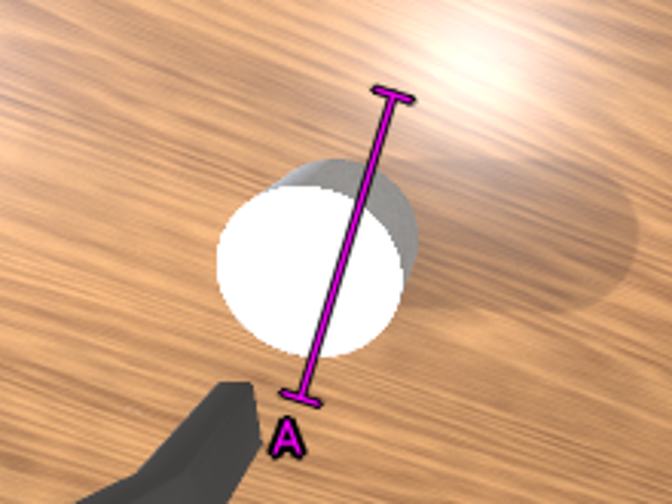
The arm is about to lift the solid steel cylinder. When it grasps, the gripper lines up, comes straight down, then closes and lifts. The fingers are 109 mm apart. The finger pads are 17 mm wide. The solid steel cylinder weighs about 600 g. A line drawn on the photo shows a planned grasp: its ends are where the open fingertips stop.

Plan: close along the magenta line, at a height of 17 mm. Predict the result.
It's held firmly, and lifts cleanly.
